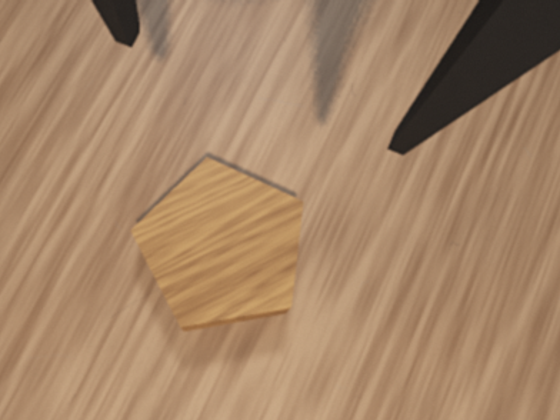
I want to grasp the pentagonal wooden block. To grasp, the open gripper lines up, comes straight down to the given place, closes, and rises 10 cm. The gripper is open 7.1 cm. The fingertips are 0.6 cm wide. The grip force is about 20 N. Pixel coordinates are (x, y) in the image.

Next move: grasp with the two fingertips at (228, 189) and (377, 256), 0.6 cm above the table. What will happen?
A finger hits the pentagonal wooden block on the way in.
